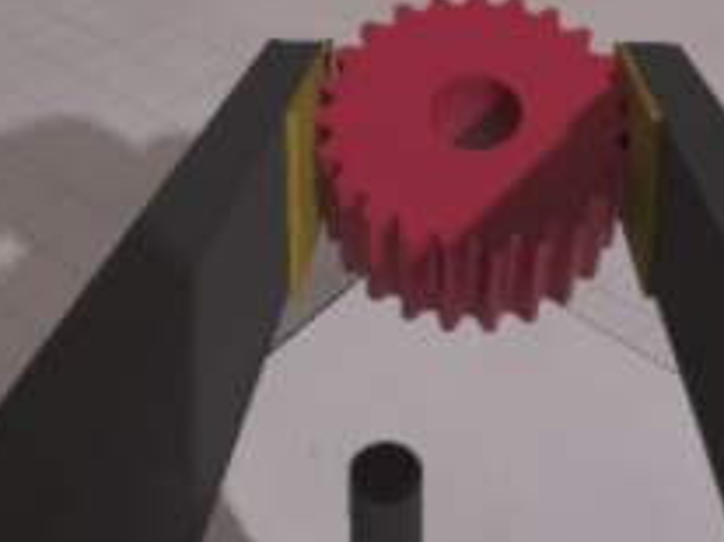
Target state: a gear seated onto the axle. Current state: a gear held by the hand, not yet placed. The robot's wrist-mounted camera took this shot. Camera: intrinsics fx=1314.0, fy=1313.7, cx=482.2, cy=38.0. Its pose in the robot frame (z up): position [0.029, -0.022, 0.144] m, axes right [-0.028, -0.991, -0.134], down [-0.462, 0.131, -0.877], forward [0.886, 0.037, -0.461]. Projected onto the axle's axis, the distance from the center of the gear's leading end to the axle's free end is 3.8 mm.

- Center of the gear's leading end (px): [470, 197]
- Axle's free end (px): [385, 467]
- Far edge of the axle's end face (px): [386, 442]
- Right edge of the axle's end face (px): [416, 468]
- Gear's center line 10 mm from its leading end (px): [474, 134]
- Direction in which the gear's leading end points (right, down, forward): [-0.04, 0.63, 0.78]
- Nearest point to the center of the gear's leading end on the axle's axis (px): [385, 436]
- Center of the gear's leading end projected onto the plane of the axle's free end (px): [469, 228]
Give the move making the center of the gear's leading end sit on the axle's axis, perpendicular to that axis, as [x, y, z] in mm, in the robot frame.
[-25.9, 7.3, -2.4]
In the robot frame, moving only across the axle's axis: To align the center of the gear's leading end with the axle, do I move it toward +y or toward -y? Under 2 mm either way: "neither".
+y
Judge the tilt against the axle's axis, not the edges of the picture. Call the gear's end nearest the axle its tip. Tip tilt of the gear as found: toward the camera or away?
As found, the tip is tilted 16° away from the camera.
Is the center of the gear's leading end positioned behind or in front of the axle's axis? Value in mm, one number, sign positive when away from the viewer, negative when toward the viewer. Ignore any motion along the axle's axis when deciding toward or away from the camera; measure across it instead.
26.2
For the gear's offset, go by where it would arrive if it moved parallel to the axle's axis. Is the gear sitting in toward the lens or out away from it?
out
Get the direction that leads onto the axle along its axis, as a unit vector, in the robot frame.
[0.14, 0.16, -0.98]
